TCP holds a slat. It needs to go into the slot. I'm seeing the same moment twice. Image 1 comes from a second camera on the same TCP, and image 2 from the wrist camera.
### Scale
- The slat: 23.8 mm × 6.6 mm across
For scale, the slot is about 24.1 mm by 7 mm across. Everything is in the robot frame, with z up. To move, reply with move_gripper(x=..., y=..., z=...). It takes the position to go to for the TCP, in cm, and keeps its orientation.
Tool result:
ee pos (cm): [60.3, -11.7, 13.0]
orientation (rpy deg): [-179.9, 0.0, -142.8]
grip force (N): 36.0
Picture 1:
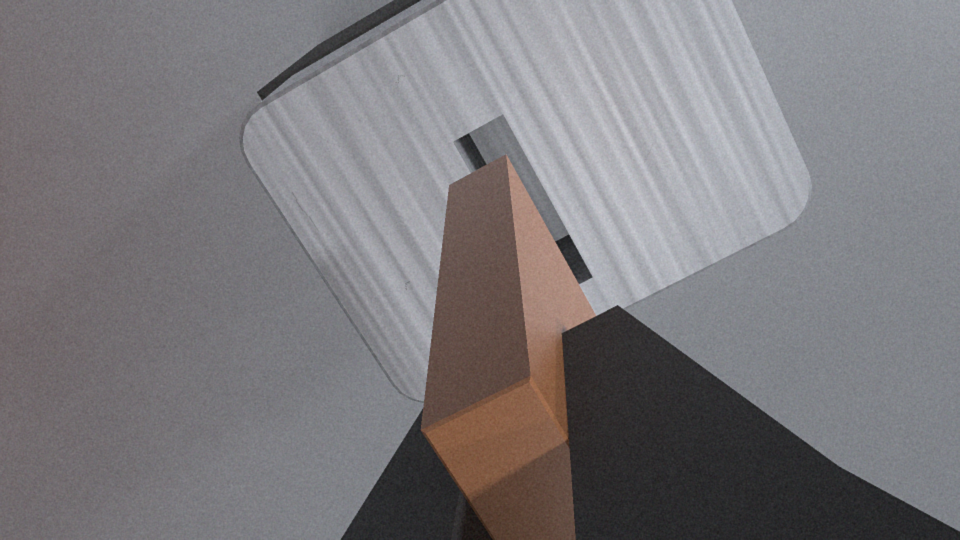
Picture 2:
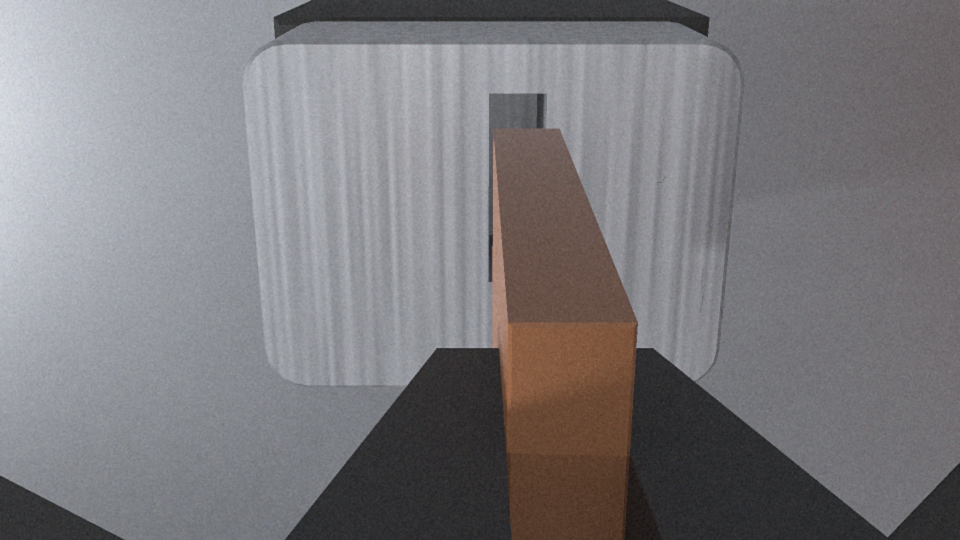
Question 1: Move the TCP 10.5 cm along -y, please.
move_gripper(x=60.3, y=-22.2, z=13.0)

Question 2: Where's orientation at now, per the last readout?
[-179.9, 0.0, -142.8]
